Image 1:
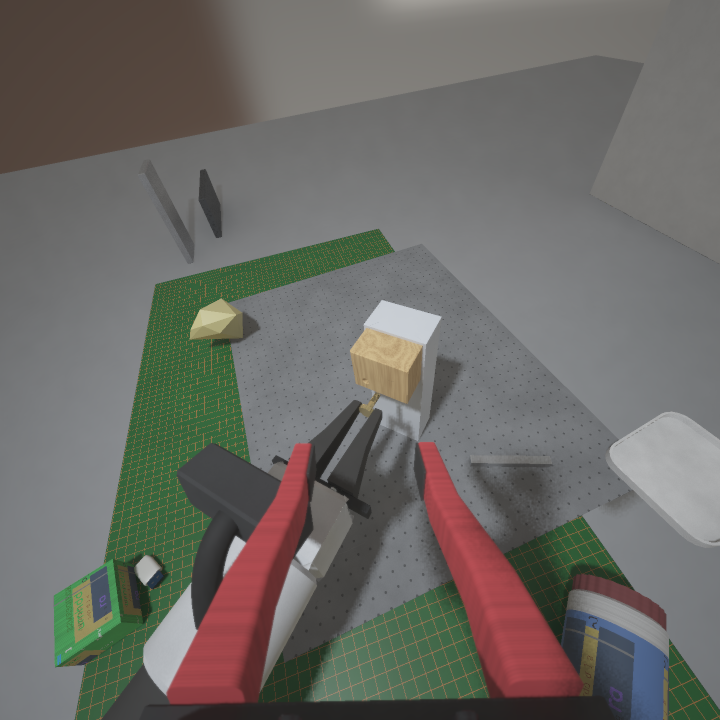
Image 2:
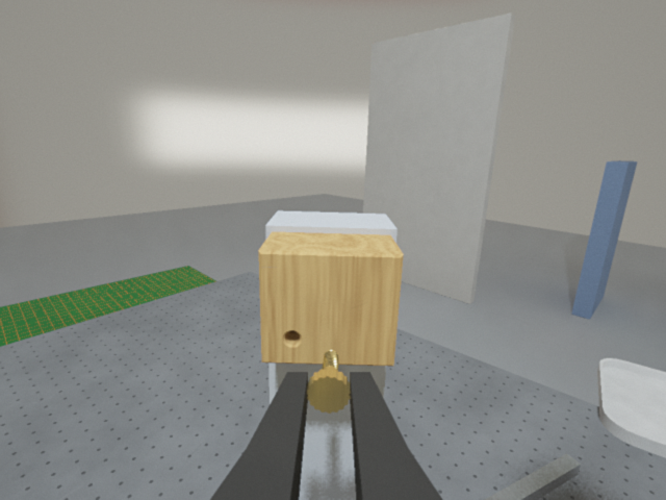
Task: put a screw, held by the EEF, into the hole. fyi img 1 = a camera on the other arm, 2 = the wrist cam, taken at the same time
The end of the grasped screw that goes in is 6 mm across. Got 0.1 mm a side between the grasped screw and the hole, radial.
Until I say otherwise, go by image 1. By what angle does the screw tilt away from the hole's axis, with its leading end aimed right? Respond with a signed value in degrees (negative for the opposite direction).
+2
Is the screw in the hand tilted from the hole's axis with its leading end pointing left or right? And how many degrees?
right, 2 degrees
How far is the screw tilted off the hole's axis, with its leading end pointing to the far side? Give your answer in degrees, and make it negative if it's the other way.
-1
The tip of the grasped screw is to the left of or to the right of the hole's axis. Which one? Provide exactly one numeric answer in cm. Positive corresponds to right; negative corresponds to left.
+1.58
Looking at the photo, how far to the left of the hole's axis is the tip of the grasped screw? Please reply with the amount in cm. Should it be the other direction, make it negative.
-1.58
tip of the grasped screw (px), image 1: (377, 394)
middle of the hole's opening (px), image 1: (365, 381)
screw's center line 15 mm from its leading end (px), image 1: (369, 406)
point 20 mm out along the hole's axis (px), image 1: (355, 397)
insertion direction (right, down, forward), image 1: [0.48, -0.70, 0.53]
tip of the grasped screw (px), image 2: (331, 356)
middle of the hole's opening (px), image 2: (292, 338)
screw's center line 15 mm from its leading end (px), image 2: (329, 381)
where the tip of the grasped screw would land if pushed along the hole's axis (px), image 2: (331, 347)
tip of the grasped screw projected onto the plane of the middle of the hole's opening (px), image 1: (380, 389)
